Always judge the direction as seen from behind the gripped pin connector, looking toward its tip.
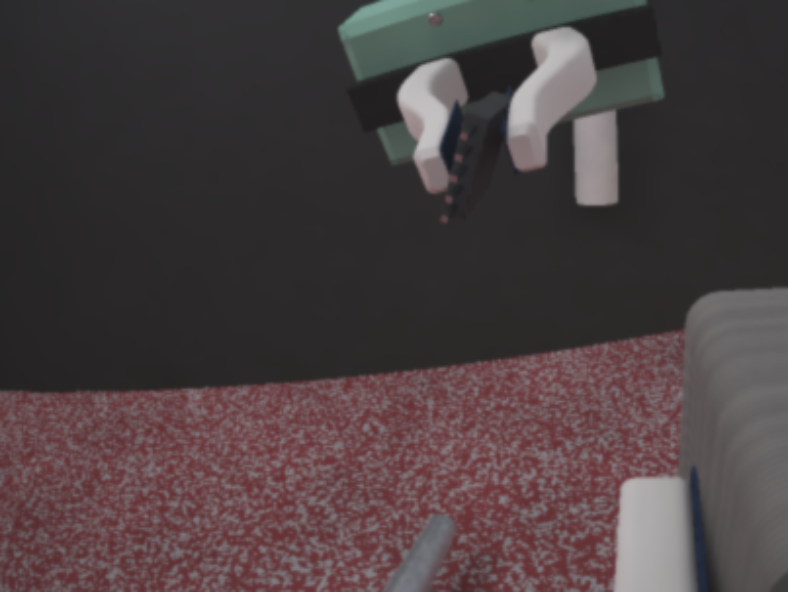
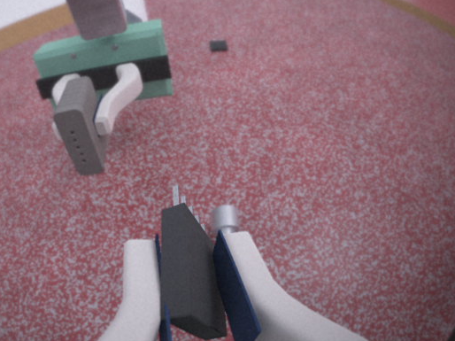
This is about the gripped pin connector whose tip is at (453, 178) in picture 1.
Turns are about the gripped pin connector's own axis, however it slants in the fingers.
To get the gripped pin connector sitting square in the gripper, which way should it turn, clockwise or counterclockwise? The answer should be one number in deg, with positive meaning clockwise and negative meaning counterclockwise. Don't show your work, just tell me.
31
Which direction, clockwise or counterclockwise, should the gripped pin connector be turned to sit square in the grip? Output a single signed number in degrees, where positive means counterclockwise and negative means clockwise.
-31
